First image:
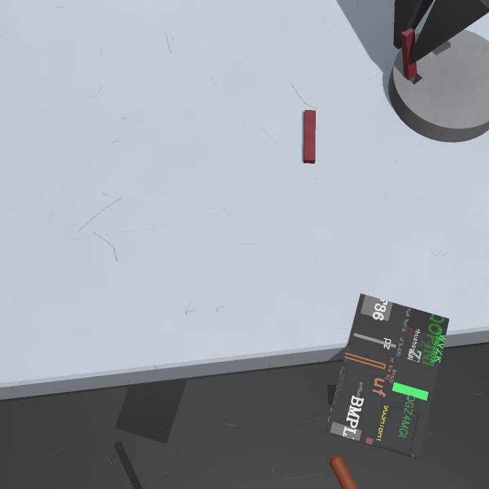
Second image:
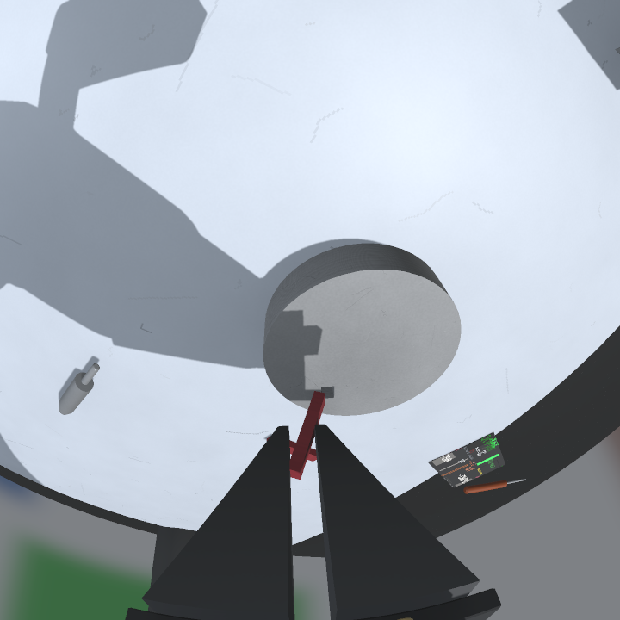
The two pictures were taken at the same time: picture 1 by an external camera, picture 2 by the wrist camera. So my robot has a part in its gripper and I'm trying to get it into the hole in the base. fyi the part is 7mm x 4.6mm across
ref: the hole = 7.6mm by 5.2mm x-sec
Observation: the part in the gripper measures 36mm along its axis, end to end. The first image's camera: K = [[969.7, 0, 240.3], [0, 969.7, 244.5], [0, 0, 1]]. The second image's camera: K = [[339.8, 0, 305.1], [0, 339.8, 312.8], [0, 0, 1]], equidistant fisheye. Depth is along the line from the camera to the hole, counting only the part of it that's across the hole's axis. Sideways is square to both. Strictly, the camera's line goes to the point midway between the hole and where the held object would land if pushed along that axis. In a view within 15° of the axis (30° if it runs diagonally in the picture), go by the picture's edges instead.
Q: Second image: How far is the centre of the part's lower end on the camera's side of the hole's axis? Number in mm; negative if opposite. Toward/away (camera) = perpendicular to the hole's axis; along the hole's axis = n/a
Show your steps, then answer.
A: The second image: tip at (319, 397), hole at (327, 392)
The first image: tip at (410, 75), hole at (415, 78)
Let g be the gap along the axis, d the offset away from the second image's camera, and s the offset to the right in the second image
s ≈ -3.5 mm
In the second image it looks 1.4 mm out along the axis: 0.79 g + 0.61 d + 0.01 s = 1.4
In the first image it looks 0.8 mm out along the axis: 0.57 g - 0.75 d - 0.33 s = 0.8
Solving: g = 0.9 mm, d = 1.2 mm
Answer: -1.2
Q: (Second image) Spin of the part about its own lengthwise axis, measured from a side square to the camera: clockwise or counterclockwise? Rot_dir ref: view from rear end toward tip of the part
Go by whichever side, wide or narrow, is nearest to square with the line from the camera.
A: Counterclockwise
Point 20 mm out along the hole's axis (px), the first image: (422, 60)
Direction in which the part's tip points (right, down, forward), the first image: [0.18, 0.60, 0.78]
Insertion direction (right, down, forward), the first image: [-0.04, 0.39, 0.92]
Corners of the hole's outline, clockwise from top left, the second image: (321, 387), (334, 386), (333, 397), (321, 398)
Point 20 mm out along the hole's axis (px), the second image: (333, 434)
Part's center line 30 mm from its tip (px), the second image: (298, 460)
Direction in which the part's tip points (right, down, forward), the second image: [0.28, -0.61, 0.75]
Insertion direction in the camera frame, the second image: [-0.06, -0.62, 0.78]
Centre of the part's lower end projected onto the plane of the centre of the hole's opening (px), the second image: (319, 395)
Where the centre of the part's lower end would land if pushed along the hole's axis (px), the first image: (410, 76)
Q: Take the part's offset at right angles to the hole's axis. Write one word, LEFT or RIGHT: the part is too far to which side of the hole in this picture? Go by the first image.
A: LEFT
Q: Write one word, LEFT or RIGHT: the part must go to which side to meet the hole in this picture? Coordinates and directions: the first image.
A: RIGHT
